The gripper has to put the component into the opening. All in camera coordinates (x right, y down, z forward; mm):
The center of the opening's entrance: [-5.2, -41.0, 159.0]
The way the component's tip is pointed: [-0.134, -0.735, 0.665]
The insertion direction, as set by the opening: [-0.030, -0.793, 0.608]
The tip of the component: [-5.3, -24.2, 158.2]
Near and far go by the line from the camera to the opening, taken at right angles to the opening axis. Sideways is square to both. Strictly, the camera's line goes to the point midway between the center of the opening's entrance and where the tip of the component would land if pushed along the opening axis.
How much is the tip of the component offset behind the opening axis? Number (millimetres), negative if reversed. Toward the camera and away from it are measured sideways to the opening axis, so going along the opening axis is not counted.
9.6
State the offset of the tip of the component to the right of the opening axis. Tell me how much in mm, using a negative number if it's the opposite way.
-0.3
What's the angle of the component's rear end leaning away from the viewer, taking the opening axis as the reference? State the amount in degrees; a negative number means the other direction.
-5
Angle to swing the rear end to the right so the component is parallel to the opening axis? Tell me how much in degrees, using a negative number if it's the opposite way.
-6
